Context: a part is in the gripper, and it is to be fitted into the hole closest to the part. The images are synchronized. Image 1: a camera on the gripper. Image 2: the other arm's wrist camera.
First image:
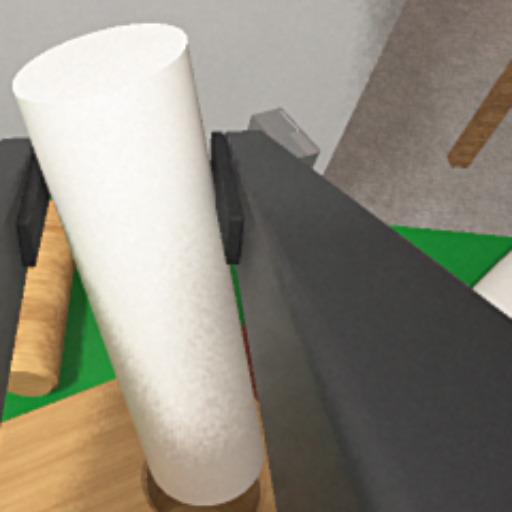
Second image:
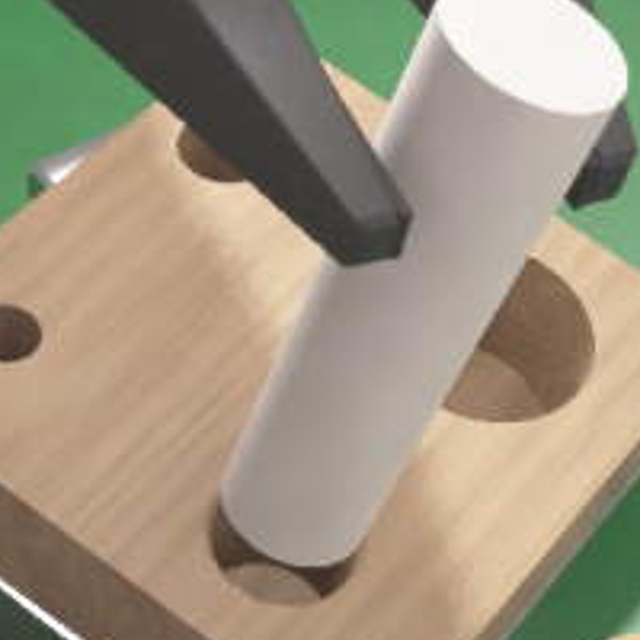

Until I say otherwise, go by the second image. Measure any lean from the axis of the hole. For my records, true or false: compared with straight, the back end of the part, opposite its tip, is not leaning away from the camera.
False
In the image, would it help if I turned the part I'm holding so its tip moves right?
Yes
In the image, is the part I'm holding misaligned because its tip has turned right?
No
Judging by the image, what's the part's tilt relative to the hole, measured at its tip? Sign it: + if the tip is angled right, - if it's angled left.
-8°
